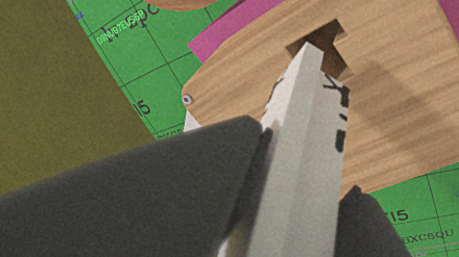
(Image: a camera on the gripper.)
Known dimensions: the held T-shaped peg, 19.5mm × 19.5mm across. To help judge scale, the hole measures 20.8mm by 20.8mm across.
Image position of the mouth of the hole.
x=326, y=58
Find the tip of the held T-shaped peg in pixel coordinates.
x=316, y=79
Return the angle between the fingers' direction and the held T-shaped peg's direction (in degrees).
20 deg
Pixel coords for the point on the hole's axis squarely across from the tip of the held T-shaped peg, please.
x=318, y=79
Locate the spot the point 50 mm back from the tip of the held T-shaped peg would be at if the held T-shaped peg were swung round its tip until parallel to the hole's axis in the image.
x=276, y=195
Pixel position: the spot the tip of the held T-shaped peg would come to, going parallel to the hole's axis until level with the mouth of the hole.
x=324, y=58
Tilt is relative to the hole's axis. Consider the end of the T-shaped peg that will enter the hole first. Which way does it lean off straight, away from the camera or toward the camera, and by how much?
Toward the camera, 6°
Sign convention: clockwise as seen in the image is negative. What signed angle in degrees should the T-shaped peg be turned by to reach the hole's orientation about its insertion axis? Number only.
-22
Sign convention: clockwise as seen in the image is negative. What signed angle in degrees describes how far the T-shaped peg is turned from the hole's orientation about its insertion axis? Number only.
22
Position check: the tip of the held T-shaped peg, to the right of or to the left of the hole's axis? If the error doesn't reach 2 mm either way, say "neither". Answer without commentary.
neither
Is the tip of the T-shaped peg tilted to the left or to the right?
The tip is tilted to the left.
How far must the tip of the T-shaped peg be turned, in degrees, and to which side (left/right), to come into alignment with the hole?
4 degrees, right
